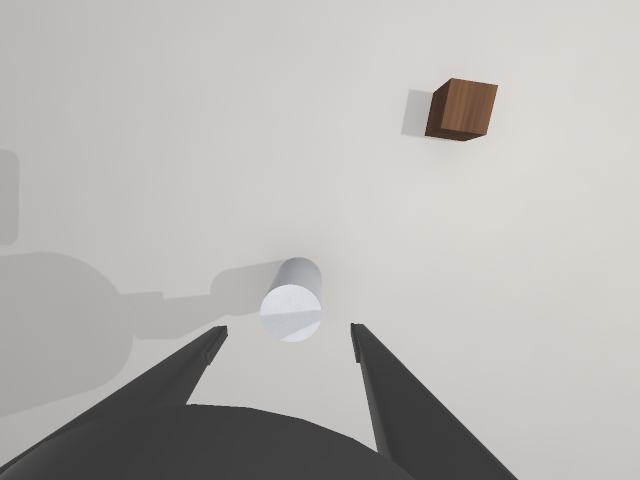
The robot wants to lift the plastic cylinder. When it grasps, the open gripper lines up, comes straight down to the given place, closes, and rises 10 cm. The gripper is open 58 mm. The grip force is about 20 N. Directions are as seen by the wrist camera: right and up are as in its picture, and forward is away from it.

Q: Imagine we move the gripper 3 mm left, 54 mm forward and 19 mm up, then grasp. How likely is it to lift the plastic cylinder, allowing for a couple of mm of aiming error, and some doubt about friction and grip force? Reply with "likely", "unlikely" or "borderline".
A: borderline
